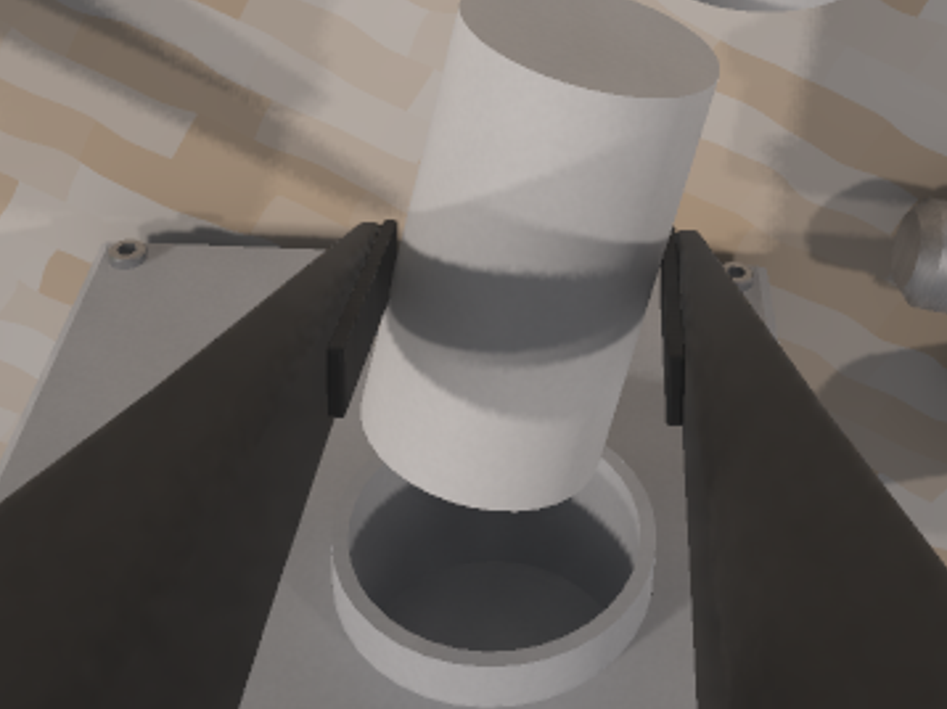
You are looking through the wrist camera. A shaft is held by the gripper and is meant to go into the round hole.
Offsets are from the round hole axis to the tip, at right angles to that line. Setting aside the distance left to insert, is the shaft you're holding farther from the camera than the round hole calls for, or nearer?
Farther
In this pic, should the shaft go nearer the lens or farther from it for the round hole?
Nearer
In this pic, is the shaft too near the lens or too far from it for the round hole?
Too far
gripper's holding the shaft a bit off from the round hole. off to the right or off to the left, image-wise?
to the left
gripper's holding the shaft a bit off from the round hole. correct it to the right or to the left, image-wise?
to the right
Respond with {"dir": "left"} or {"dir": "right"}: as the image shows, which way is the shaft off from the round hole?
{"dir": "left"}
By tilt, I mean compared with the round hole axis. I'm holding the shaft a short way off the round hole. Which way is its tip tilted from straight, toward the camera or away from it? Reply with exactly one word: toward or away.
toward
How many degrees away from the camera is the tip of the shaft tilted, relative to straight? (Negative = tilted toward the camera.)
-7°
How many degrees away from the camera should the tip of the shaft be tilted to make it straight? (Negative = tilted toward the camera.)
7°
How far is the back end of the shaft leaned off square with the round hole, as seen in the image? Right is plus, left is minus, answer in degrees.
12°
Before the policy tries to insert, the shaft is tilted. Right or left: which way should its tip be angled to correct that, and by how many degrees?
Right, 12 degrees
